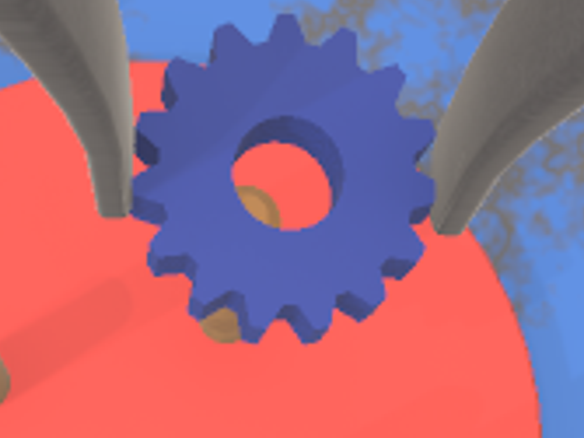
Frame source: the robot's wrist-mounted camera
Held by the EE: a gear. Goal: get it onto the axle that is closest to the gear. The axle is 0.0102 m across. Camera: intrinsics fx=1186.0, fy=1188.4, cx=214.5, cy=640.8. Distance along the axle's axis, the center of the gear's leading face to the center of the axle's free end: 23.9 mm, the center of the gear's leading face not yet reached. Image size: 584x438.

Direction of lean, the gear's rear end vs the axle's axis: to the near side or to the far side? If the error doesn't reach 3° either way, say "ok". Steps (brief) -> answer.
Lower end at (278, 196)
10 mm back along its center line: (292, 163)
If it were straight, that would be at (287, 161)
The difference has a component of 0.8 px to the near side
At about 9.19 px/mm, that's 0.8 / 9.19 = 0.1 mm
Its rear end leans asin(0.1 / 10) = 1° that way, so its lower end points to the far side
So: ok
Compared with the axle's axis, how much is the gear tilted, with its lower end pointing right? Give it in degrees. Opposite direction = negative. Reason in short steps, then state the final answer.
Lower end at (278, 196)
10 mm back along its center line: (292, 163)
If it were straight, that would be at (287, 161)
The difference has a component of 5.8 px right
At about 9.23 px/mm, that's 5.8 / 9.23 = 0.6 mm
Its rear end leans asin(0.6 / 10) = 3° that way, so its lower end points left
So: -3
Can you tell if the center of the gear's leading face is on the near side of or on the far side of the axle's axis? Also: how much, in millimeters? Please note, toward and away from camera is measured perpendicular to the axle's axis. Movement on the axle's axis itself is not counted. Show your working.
Lower end at (278, 196), axle at (245, 216)
Gap along the axis ≈ 23.9 mm
Pushed straight on, it lands at (261, 262)
Its miss has a component of 41.7 px to the near side
Scale that way ≈ 7.28 px/mm
Offset = 41.7 / 7.28 = 5.7 mm
So: 5.7 mm to the near side
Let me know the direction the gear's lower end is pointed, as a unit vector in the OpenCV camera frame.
[-0.10, -0.02, 0.99]
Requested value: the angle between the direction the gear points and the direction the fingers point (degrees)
5
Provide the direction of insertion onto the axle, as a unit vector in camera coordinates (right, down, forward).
[-0.04, 0.01, 1.00]
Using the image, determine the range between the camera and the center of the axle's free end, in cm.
17.2 cm
